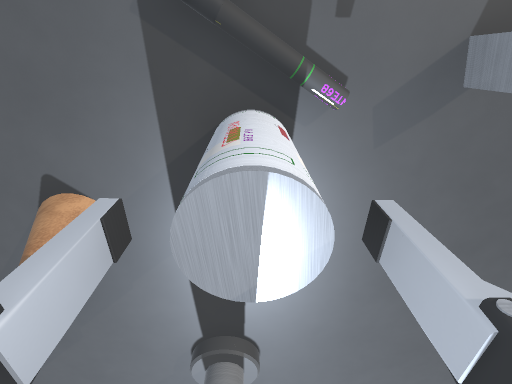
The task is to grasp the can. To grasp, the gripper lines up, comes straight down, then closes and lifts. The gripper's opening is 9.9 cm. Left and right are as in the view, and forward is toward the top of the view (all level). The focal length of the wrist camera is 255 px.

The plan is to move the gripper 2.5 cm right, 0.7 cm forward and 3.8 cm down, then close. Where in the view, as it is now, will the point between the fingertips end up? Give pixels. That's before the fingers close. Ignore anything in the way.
(295, 168)

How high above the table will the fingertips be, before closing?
7.7 cm

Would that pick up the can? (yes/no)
no

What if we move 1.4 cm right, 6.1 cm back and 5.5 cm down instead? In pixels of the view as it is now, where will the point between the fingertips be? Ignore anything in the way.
(270, 248)

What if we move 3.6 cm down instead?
(248, 183)
